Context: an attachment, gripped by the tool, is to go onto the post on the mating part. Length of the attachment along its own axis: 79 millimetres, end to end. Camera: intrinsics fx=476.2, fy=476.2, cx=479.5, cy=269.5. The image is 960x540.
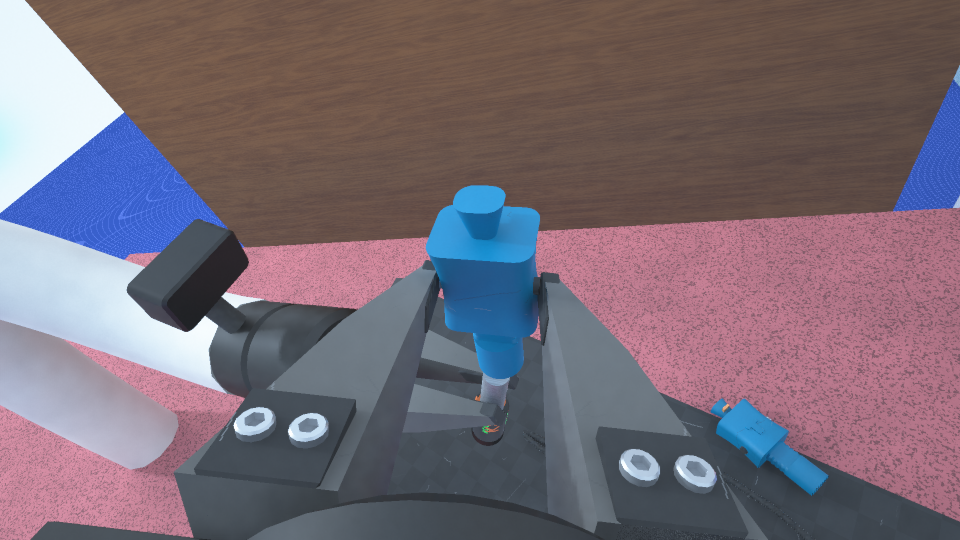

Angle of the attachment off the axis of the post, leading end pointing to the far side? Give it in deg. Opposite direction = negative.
-3.5
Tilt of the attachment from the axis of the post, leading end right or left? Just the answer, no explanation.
Right
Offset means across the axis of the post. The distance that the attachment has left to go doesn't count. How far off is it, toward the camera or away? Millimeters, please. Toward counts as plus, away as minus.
+1 mm
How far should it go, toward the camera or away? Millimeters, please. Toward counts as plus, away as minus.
-1 mm
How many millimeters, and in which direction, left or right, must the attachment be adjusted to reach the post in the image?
1 mm, left
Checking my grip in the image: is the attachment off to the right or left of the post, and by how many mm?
Right, 1 mm
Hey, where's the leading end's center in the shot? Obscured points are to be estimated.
x=501, y=359
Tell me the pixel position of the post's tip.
x=496, y=373
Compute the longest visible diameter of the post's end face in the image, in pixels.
27
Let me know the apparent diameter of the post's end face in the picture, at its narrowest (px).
25
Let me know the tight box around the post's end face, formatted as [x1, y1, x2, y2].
[483, 361, 510, 385]
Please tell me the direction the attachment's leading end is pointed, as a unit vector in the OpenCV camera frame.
[0.11, 0.69, 0.72]
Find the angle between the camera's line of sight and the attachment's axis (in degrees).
33.4
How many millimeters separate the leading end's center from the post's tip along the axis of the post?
14 mm
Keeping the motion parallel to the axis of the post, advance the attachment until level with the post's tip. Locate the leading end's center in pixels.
x=498, y=376
